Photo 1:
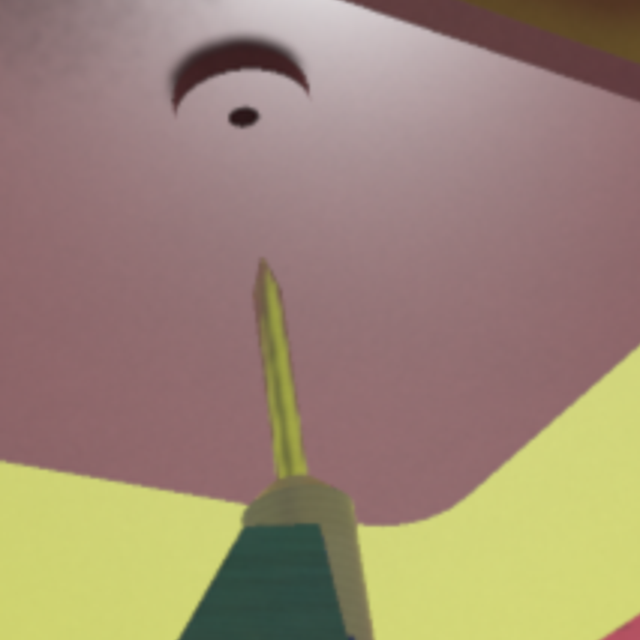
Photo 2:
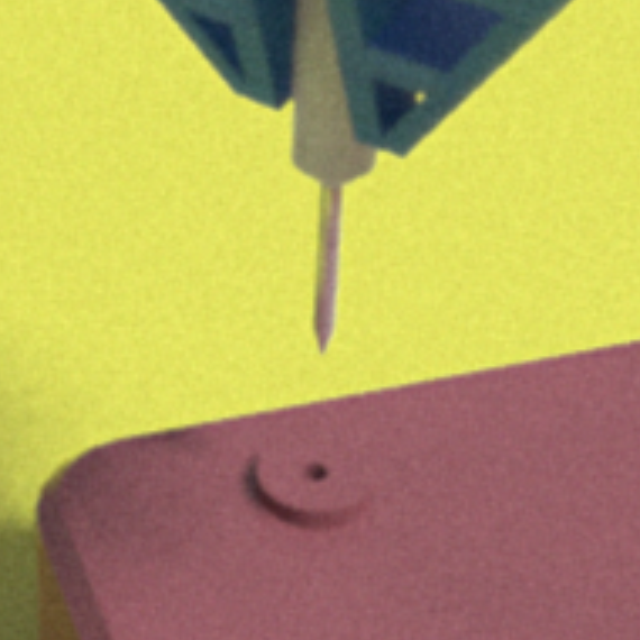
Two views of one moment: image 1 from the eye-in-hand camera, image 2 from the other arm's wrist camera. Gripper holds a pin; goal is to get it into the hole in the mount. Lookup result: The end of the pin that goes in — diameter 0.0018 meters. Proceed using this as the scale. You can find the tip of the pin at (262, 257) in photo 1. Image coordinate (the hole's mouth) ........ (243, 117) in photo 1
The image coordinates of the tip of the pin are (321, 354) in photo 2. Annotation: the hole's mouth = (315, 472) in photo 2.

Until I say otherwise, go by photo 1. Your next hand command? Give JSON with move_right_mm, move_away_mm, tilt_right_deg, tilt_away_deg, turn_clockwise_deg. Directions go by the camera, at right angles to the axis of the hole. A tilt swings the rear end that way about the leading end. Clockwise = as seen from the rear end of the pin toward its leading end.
{"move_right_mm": 0.0, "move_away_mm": 0.0, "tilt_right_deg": 0, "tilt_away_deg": 0, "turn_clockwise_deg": 0}
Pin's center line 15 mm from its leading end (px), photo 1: (291, 467)
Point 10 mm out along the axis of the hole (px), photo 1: (260, 236)
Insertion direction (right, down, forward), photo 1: [-0.15, -0.74, 0.65]
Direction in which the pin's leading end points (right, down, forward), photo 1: [-0.15, -0.74, 0.65]
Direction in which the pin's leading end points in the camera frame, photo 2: [0.00, 0.86, 0.51]
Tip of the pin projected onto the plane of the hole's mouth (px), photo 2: (314, 472)
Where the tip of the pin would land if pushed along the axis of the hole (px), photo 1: (243, 117)
